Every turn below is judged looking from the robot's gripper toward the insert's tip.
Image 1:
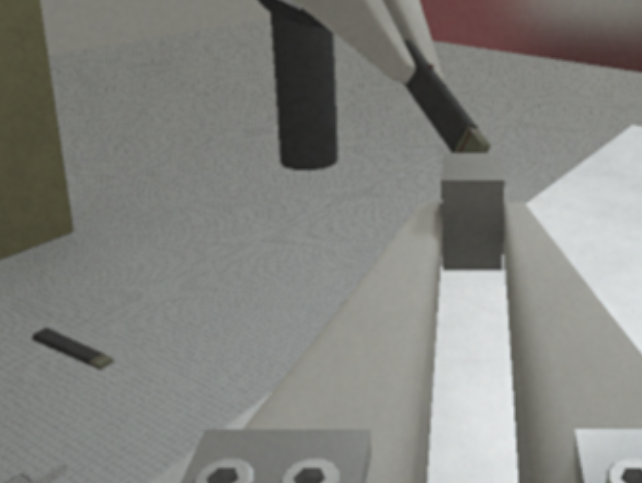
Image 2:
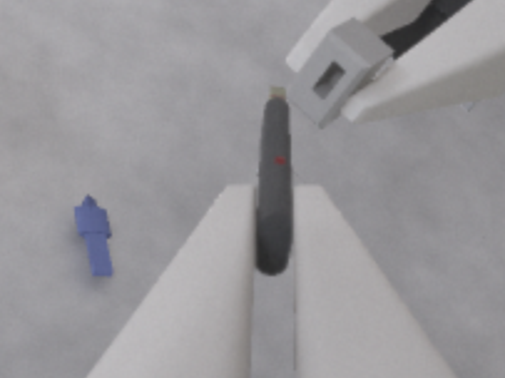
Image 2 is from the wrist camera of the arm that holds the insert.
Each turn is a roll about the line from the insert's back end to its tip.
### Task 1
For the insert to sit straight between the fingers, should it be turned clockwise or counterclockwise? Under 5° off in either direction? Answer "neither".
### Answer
counterclockwise
